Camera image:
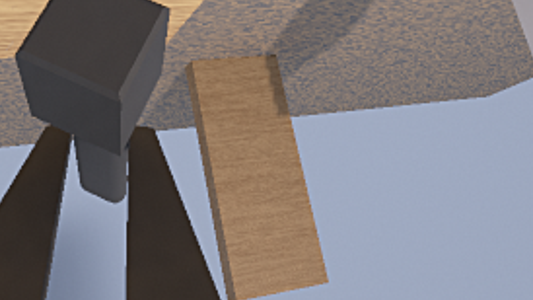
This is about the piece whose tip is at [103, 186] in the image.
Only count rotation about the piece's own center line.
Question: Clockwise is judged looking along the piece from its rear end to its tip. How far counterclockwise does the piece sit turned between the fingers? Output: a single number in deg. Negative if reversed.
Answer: -24

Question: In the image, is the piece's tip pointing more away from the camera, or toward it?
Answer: away

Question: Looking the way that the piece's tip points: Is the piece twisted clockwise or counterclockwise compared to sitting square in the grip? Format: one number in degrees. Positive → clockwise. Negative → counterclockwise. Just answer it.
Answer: 24
